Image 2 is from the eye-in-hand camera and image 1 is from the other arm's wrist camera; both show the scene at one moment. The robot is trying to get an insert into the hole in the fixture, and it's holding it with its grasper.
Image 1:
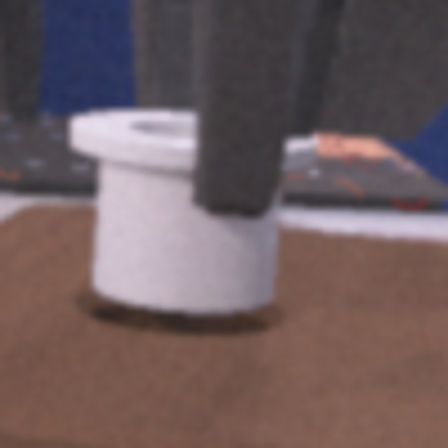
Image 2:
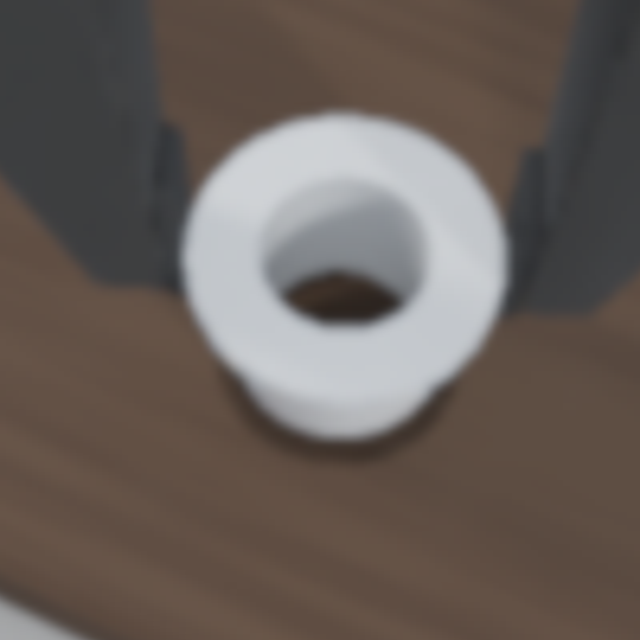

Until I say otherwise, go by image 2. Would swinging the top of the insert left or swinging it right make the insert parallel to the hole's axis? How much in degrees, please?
left, 0.1°
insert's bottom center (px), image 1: [183, 289]
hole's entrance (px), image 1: [180, 308]
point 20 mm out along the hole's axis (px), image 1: [194, 118]
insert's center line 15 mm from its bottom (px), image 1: [193, 146]
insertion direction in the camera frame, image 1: [-0.07, 0.97, 0.24]
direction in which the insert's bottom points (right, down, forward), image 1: [-0.07, 0.97, 0.24]
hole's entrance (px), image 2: [338, 348]
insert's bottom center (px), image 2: [339, 338]
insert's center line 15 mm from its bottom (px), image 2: [344, 261]
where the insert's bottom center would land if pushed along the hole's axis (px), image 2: [338, 347]
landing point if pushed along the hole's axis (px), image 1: [181, 308]
